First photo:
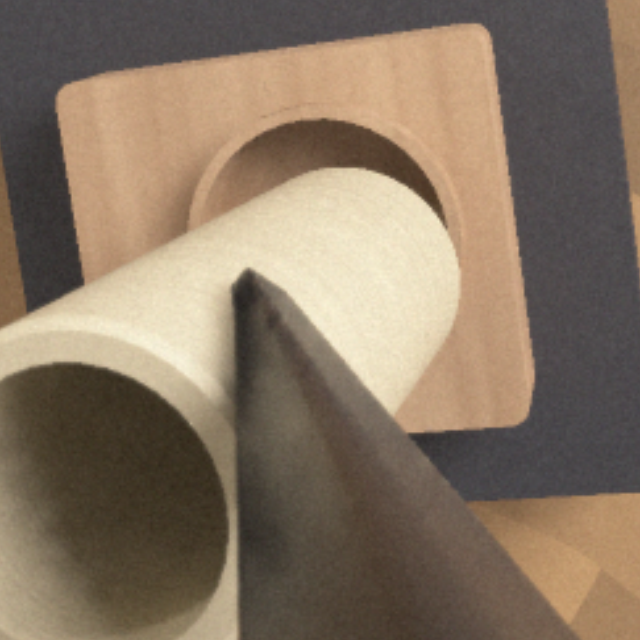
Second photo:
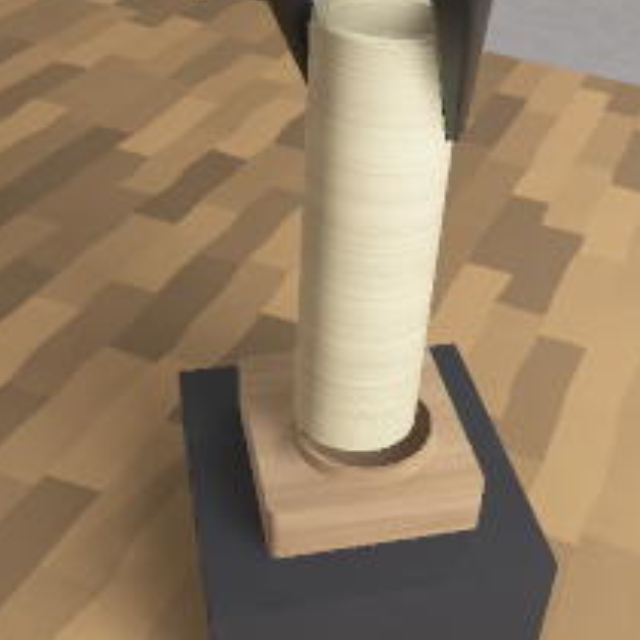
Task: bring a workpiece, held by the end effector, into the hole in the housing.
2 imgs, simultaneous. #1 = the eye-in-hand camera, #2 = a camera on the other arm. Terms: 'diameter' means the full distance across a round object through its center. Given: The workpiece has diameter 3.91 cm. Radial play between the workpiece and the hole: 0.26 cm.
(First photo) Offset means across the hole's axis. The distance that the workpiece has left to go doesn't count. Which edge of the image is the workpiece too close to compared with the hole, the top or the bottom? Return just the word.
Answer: bottom

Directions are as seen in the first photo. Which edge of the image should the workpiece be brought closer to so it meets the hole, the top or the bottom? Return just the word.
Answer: top

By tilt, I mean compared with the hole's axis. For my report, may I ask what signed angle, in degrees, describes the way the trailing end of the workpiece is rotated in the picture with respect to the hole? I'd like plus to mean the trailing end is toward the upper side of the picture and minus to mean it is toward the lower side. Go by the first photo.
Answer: +1.9°

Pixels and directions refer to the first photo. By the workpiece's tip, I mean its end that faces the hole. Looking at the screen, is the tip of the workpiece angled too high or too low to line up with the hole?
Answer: Too low

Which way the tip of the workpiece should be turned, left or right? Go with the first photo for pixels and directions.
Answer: It should be turned to the left.

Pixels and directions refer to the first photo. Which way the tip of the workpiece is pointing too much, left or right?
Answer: It points too much to the right.

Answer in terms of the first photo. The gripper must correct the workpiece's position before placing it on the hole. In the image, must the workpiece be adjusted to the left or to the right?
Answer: To the left
